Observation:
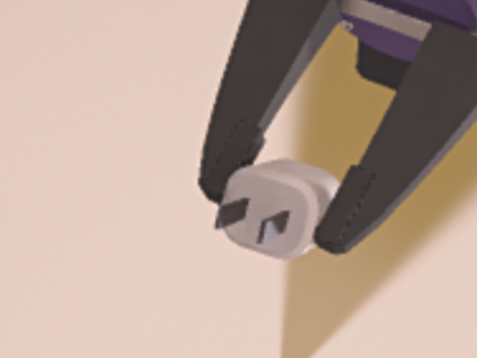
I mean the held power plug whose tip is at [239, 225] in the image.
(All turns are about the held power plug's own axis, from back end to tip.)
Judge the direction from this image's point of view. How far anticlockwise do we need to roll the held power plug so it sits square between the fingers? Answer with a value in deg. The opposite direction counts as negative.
-5

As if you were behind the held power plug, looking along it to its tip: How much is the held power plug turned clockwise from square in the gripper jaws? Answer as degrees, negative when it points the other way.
5
